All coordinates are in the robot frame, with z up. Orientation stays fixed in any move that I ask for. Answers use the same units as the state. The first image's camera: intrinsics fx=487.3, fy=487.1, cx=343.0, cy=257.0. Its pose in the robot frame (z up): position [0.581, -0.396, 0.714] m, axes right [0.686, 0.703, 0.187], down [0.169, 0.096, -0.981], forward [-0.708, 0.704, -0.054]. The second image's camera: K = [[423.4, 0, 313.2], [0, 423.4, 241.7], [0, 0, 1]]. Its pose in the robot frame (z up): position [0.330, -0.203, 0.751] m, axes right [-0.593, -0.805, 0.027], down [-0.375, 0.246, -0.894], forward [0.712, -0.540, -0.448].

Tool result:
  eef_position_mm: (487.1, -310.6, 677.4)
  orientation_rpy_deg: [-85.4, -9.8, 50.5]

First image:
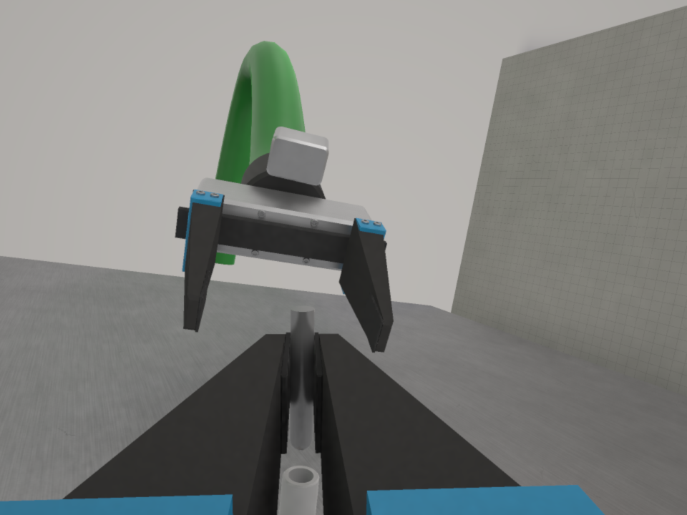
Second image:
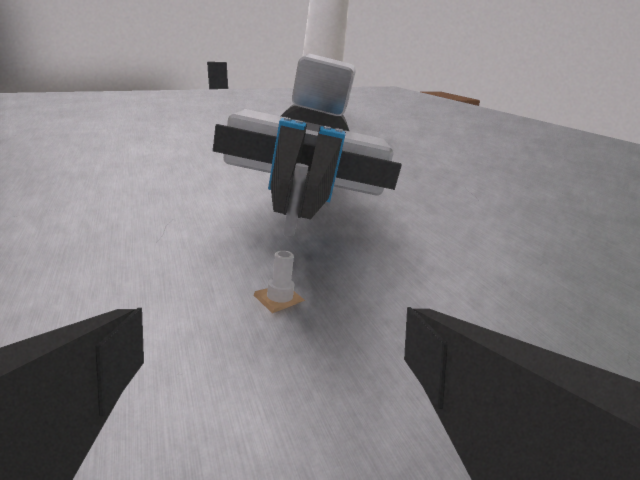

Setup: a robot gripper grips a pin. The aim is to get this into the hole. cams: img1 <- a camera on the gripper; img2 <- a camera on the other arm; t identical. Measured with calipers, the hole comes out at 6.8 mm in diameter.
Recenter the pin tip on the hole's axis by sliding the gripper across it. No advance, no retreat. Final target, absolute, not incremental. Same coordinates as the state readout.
(485.9, -308.7, 677.6)
